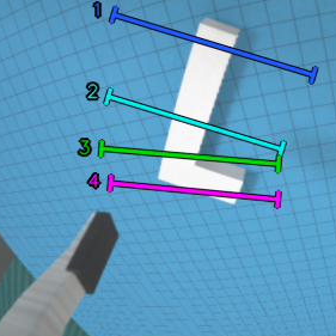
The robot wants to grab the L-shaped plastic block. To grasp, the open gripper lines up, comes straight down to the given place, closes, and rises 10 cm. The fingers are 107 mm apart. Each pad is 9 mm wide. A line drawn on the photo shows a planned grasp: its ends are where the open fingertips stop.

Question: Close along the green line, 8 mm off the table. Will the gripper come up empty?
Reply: No.
